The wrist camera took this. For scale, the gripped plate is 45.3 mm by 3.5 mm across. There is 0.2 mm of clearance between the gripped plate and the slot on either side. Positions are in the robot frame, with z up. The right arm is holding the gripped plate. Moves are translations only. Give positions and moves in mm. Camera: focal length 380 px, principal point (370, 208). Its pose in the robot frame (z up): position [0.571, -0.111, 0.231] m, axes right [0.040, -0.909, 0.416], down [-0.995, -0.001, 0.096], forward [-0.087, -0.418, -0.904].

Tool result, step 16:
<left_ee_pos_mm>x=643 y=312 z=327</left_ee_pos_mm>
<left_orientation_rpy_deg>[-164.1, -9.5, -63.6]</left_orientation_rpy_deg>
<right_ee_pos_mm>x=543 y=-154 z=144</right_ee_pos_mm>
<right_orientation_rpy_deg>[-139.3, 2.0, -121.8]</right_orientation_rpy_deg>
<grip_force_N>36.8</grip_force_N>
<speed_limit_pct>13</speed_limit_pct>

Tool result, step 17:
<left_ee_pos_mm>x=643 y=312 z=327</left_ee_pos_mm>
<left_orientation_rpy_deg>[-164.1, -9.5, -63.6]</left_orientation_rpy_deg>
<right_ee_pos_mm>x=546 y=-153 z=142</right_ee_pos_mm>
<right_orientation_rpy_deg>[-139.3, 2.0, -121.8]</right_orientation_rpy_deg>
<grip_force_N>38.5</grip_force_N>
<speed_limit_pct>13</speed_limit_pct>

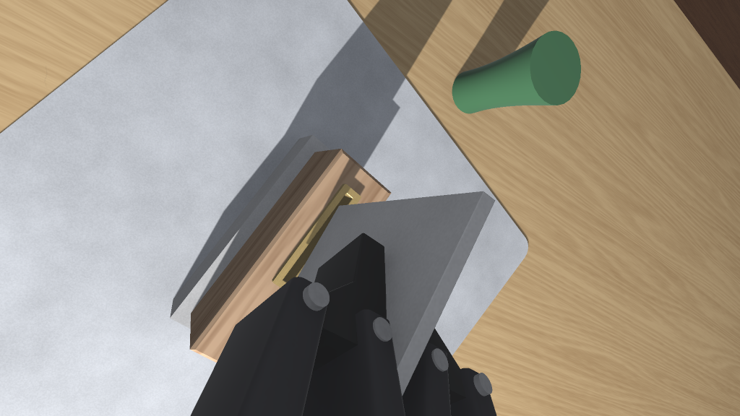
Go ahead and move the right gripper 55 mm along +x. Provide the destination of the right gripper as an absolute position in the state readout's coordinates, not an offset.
x=601 y=-153 z=142
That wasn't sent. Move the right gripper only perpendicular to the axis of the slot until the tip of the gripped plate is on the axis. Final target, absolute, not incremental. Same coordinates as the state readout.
x=551 y=-157 z=142
